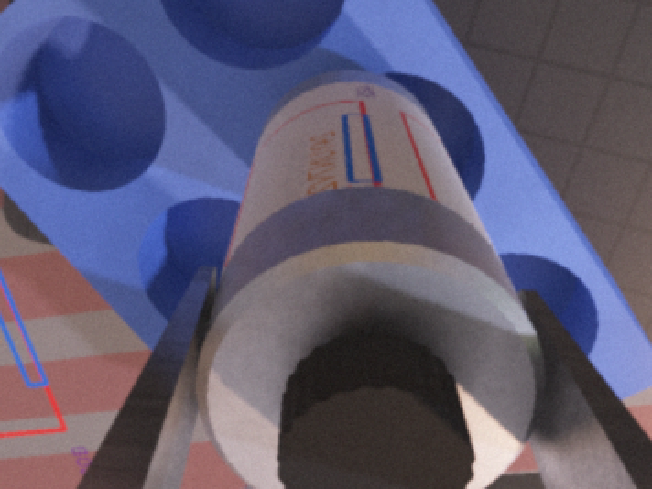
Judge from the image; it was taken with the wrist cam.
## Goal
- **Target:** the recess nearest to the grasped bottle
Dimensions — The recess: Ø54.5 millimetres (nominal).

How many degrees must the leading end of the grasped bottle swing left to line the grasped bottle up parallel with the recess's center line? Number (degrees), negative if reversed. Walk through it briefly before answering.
Leading end at [347, 157]
50 mm back along its center line: [353, 232]
If it were straight, that would be at [331, 230]
The difference has a component of 22.6 px right
At about 4.5 px/mm, that's 22.6 / 4.5 = 5.0 mm
Its rear end leans asin(5.0 / 50) = 6° that way, so its leading end points left
Final answer: -6
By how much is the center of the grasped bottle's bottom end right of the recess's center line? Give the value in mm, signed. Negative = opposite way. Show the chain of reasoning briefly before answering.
Leading end at [347, 157], recess at [390, 164]
Gap along the axis ≈ 5.8 mm
Pushed straight in, it lands at [348, 150]
Its miss has a component of 43.7 px left
Scale that way ≈ 3.39 px/mm
Offset = 43.7 / 3.39 = 12.9 mm
Final answer: -12.9
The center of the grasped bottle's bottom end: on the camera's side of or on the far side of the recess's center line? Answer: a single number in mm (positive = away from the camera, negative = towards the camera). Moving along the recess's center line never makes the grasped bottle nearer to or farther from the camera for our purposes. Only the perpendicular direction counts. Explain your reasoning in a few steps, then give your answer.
Leading end at [347, 157], recess at [390, 164]
Gap along the axis ≈ 5.8 mm
Pushed straight in, it lands at [348, 150]
Its miss has a component of 8.8 px towards the camera
Scale that way ≈ 3.21 px/mm
Offset = 8.8 / 3.21 = 2.7 mm
Final answer: -2.7
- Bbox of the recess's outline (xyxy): [299, 72, 484, 246]
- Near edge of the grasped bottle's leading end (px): [355, 75]
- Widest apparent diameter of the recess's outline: 185 px
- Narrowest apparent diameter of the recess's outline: 173 px
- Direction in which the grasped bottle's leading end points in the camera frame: [0.02, -0.41, 0.91]
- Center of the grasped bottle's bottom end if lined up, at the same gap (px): [390, 171]
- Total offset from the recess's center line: 13.2 mm
